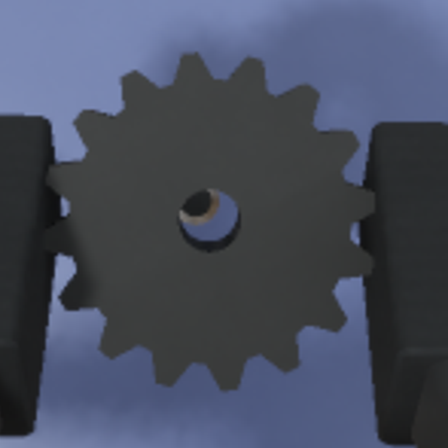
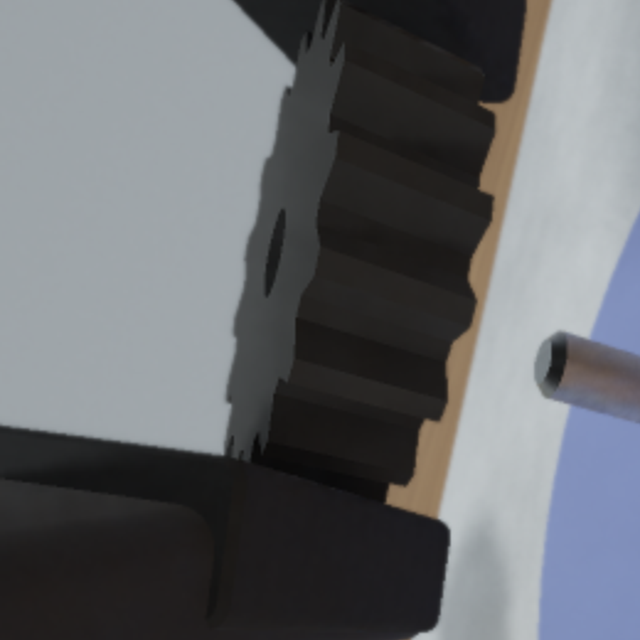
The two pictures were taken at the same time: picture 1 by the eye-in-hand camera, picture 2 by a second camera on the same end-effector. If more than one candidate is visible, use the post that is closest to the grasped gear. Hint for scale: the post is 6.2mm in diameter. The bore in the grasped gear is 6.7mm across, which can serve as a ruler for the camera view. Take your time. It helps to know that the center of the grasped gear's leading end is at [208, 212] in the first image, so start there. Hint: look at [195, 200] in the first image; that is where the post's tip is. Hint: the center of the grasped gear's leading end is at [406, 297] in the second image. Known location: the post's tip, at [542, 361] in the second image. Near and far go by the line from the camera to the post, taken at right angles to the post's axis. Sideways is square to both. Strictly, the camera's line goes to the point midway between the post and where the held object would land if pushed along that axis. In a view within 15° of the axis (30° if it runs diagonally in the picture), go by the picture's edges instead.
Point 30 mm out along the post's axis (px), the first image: [192, 210]
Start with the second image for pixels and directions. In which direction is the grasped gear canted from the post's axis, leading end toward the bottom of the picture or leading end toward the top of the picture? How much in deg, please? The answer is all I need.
Down, 1°
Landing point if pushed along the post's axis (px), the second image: [549, 341]
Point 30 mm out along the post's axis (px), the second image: [165, 249]
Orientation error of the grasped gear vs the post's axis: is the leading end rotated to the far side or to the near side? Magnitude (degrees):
Far side, 2°
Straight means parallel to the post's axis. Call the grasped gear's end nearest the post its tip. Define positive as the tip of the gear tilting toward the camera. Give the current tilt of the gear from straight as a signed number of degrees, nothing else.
-2
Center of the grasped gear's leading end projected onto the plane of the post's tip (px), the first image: [208, 208]
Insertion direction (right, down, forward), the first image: [0.01, 0.09, 1.00]
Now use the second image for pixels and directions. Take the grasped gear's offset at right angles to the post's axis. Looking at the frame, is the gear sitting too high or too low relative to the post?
Too high
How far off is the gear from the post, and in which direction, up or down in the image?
1.8 mm up
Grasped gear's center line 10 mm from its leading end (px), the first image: [209, 220]
